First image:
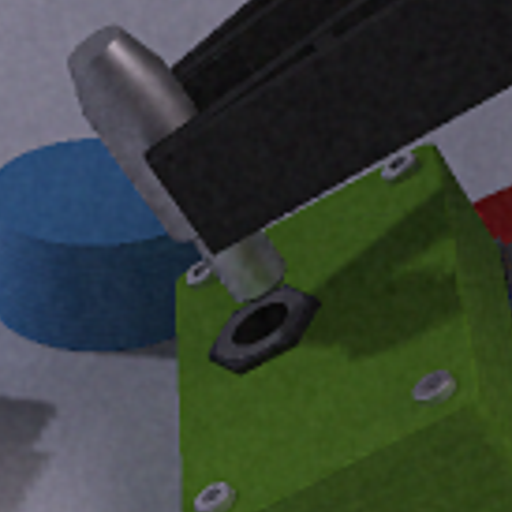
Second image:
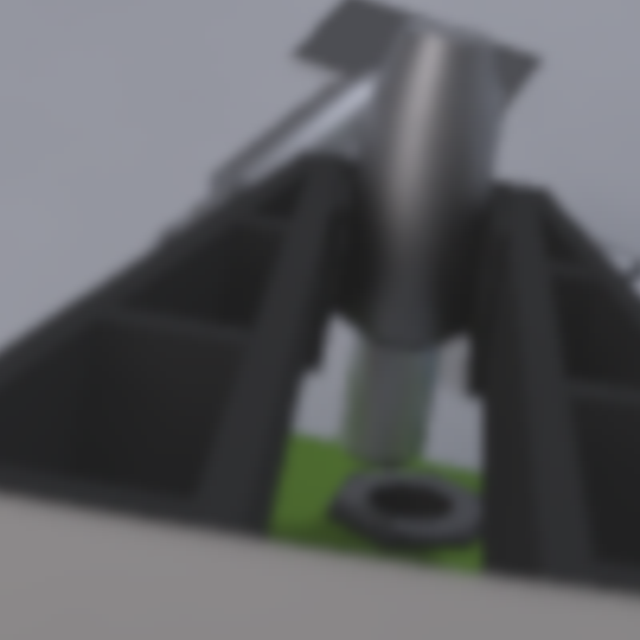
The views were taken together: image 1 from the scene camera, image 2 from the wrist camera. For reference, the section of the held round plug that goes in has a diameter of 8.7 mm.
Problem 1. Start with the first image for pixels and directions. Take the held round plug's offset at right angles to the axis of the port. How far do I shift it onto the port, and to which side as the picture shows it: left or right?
3.3 mm to the left

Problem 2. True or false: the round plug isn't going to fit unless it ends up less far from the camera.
False

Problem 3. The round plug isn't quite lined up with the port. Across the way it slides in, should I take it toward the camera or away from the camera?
away

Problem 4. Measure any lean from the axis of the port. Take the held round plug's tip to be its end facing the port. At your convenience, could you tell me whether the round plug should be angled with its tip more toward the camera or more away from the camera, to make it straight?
Away

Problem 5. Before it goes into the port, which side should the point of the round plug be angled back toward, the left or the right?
It should be angled back toward the left.

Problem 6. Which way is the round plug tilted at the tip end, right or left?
Right
